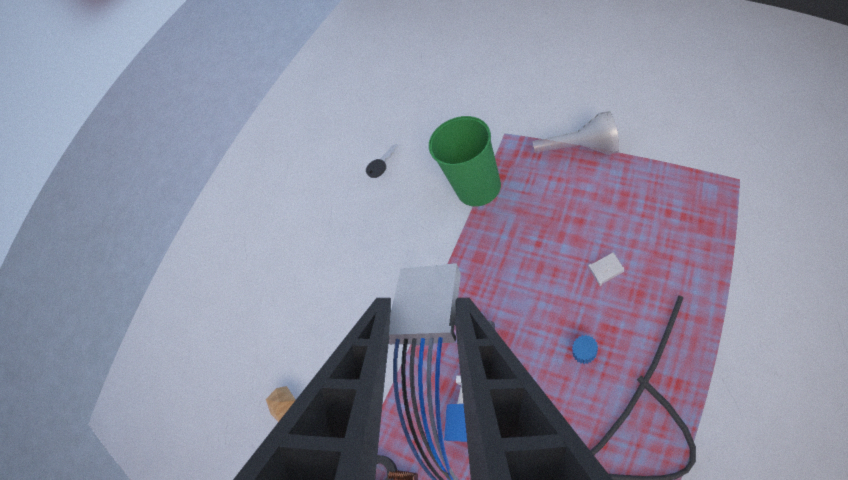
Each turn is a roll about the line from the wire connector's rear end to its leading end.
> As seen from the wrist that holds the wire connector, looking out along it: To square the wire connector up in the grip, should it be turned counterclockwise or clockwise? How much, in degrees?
18° clockwise

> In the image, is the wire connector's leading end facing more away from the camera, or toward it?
Away
